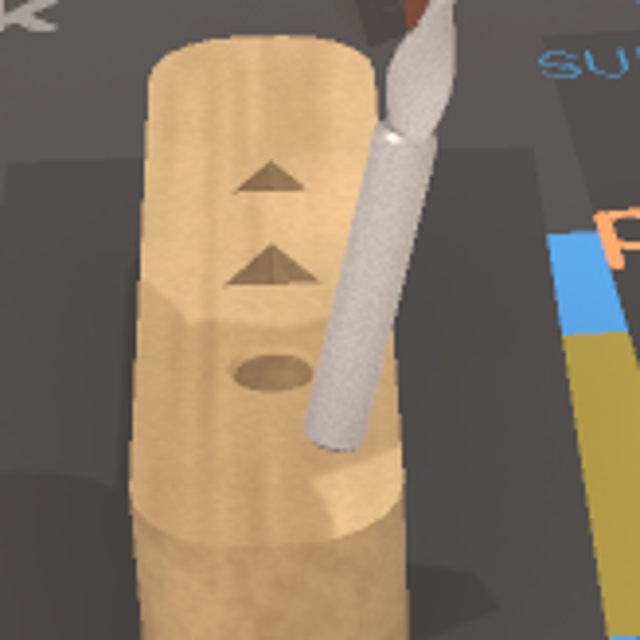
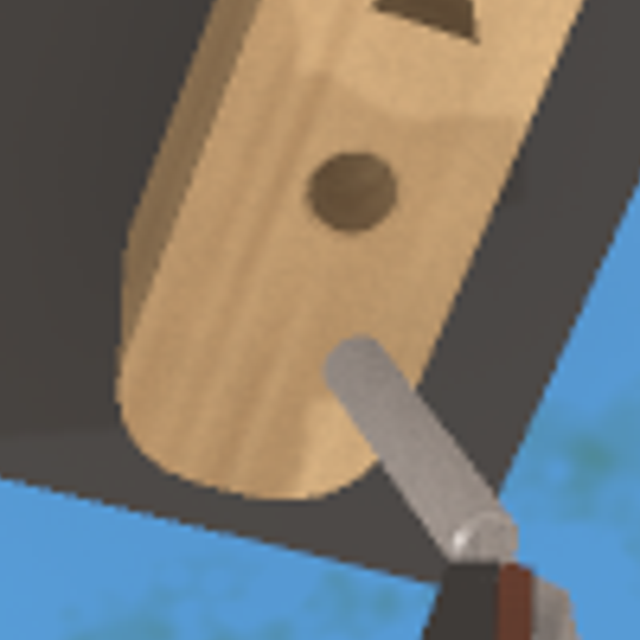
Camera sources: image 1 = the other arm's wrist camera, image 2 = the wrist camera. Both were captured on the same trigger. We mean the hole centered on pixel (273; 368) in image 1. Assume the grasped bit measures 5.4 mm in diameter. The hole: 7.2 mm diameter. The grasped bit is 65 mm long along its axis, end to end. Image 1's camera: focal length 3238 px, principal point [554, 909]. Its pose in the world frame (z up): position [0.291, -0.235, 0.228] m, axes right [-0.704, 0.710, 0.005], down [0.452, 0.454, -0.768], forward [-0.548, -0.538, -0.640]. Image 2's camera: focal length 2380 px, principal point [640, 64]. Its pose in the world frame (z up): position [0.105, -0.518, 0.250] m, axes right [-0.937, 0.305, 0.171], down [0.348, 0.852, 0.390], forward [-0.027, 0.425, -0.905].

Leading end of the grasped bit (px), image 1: [332, 440]
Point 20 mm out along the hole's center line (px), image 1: [262, 168]
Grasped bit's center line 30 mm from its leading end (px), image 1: [410, 120]
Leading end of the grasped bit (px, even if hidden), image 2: [352, 362]
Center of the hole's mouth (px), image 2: [353, 196]
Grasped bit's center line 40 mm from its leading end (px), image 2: [548, 632]
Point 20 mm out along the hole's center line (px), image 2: [371, 317]
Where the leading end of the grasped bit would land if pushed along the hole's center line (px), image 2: [352, 358]
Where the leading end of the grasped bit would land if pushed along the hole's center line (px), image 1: [332, 448]

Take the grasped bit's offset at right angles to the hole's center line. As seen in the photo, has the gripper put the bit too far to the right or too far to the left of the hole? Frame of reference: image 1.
It has put it too far to the right.

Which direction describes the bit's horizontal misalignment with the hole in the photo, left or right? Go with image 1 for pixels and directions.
Right

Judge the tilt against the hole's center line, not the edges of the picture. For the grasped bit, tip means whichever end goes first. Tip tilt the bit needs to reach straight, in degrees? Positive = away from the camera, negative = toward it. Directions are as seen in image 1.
+6°

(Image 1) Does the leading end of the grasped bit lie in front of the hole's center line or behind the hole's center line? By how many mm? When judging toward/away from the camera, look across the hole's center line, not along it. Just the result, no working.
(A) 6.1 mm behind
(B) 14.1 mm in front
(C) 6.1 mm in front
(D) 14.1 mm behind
B

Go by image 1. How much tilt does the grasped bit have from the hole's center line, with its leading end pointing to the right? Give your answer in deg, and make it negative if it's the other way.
-15

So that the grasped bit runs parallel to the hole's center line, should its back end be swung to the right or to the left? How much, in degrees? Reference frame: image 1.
Left, 15 degrees
